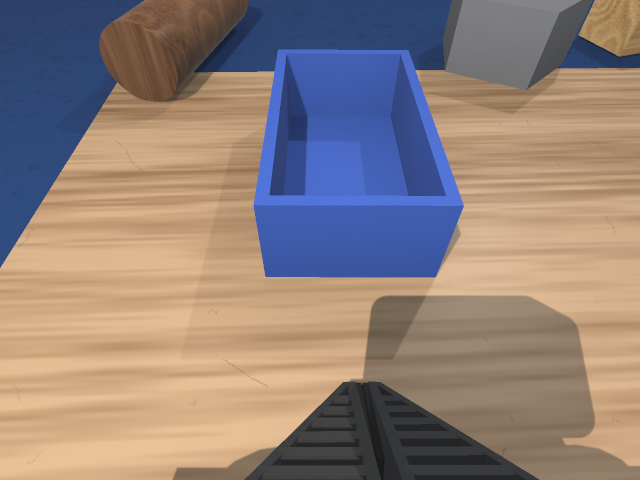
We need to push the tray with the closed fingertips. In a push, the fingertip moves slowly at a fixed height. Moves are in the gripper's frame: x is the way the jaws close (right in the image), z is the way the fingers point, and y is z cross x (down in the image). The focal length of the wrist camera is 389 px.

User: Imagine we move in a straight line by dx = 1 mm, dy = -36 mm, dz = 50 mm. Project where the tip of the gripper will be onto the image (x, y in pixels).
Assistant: (350, 223)

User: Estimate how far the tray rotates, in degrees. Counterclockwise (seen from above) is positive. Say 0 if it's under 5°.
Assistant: 0
